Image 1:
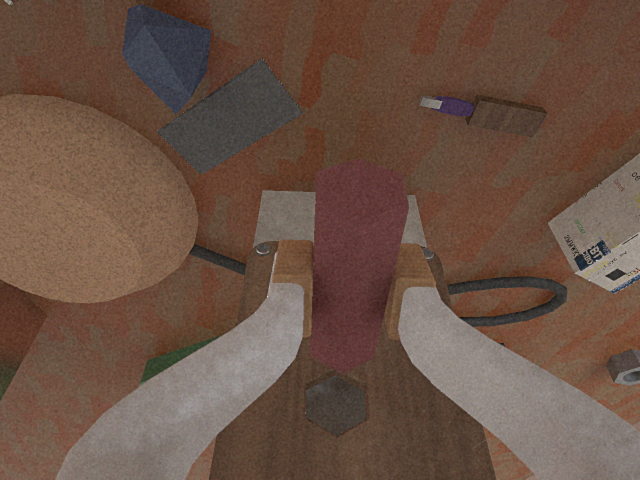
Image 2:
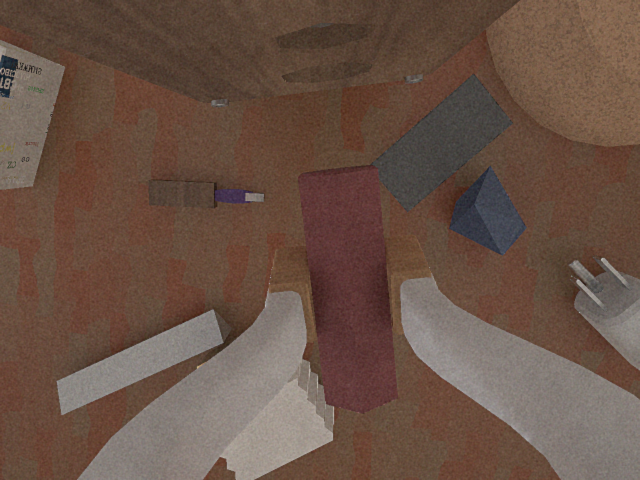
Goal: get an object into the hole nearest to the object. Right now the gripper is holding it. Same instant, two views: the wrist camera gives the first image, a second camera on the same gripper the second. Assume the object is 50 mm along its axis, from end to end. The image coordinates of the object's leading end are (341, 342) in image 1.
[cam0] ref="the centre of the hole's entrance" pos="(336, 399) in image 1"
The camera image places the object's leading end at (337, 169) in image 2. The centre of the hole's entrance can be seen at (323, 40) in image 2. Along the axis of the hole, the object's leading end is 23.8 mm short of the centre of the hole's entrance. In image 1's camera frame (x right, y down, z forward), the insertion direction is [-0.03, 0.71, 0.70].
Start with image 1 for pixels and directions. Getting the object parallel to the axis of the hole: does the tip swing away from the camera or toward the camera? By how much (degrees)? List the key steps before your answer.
If it were straight, the object would be seen about 32° from end-on
It's seen about 32° from end-on
Its rear end leans 32 - 32 = 0°
=> 0 degrees
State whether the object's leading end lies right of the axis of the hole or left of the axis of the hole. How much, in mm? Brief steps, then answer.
Tip at (341, 342), hole at (336, 399)
Gap along the axis ≈ 23.8 mm
Pushed straight in, it lands at (335, 386)
Its miss has a component of 1.9 px left
Scale that way ≈ 3.48 px/mm
Offset = 1.9 / 3.48 = 0.5 mm
=> Left, 0.5 mm
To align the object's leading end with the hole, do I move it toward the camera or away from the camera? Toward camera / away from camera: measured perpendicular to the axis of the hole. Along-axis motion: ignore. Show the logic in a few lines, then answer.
Image 1: tip at (341, 342), hole at (336, 399)
Image 2: tip at (337, 169), hole at (323, 40)
Let g be the gap along the axis, d the offset away from image 1's camera, and s the offset to the right in image 1
s ≈ -0.5 mm
In image 1 it looks 13.5 mm out along the axis: 0.42 g + 0.91 d = 13.5
In image 2 it looks 24.1 mm out along the axis: 0.97 g + 0.23 d - 0.03 s = 24.1
Solving: g = 23.9 mm, d = 3.8 mm
=> Toward
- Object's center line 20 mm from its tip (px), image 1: (347, 293)
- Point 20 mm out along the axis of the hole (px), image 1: (340, 364)
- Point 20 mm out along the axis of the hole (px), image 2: (335, 150)
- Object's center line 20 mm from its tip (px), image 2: (347, 264)
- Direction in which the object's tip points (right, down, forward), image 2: [-0.11, -0.98, -0.19]
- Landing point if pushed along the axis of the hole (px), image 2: (324, 45)
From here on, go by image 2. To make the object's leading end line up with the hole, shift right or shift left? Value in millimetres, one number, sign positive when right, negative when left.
0.0
